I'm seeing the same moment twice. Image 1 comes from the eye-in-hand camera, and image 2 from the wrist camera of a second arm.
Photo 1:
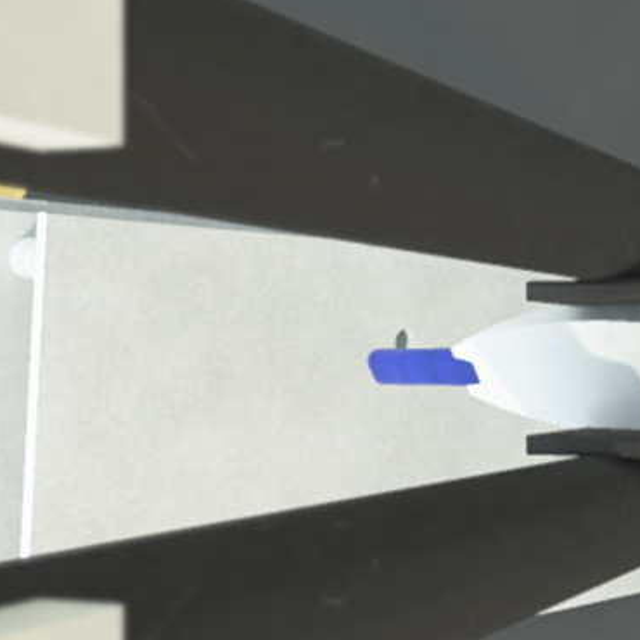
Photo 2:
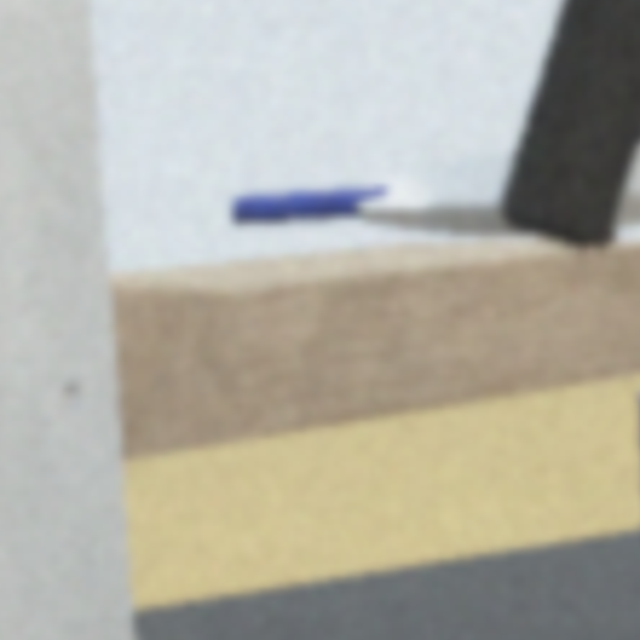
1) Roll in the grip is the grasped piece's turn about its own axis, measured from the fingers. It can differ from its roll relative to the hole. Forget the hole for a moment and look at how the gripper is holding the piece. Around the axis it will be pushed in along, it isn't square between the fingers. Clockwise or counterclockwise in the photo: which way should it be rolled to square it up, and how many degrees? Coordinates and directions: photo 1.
clockwise, 28 degrees

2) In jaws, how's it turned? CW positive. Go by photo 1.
-28°

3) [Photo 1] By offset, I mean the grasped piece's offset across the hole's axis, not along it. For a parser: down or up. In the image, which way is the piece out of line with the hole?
down

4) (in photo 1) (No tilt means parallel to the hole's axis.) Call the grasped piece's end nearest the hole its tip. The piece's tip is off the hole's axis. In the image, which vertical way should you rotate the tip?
Up

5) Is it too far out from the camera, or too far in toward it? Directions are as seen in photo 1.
Too far in toward the camera, 21.2 mm.

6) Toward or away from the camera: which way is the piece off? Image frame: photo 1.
Toward the camera

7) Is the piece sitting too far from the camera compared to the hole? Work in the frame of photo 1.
No

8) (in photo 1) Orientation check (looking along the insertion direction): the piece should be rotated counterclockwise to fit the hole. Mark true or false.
False

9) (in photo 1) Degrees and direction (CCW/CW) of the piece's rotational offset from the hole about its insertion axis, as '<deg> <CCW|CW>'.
28 CCW

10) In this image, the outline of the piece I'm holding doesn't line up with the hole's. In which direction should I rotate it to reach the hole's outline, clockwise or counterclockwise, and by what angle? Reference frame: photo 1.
Clockwise, 28°.
